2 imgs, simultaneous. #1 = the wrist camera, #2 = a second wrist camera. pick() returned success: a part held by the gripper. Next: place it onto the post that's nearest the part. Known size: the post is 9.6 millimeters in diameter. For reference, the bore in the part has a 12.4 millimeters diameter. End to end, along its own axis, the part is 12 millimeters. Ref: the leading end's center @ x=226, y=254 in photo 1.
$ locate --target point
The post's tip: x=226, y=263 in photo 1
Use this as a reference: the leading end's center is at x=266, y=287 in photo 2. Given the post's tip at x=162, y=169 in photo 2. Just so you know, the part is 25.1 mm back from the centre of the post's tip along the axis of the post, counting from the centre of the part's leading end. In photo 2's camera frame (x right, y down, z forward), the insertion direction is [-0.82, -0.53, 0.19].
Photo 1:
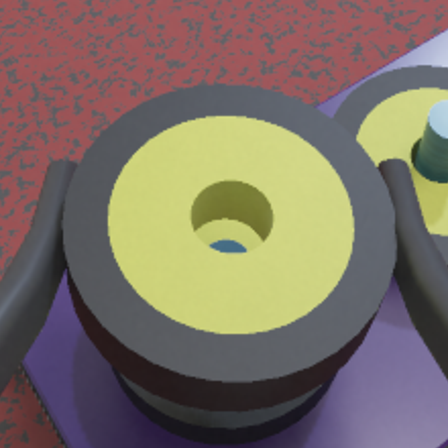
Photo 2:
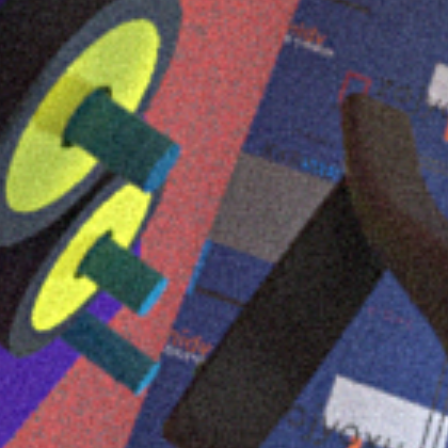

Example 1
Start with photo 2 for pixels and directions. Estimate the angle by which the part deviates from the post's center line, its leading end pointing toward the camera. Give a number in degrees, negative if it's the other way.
+5
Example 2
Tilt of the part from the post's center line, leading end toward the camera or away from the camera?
Toward
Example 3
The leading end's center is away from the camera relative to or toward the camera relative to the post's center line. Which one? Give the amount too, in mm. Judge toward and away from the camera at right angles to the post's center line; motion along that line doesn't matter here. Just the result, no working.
Toward, 8.2 mm
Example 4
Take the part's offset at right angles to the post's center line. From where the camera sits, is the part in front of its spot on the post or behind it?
in front
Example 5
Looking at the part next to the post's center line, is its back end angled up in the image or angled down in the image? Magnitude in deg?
Down, 2°
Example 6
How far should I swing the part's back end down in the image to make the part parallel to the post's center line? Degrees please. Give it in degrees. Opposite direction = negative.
-2
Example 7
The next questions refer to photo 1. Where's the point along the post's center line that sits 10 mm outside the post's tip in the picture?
x=225, y=238
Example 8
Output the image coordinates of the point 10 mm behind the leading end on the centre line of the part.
x=231, y=221
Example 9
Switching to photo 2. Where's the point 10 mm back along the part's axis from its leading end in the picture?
x=321, y=329
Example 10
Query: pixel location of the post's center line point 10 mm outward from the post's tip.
x=213, y=204
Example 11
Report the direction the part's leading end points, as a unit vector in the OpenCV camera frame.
[-0.81, -0.58, 0.11]
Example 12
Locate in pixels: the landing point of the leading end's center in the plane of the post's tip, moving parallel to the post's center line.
x=129, y=191
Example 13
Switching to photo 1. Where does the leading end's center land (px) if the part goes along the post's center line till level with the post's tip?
x=226, y=315
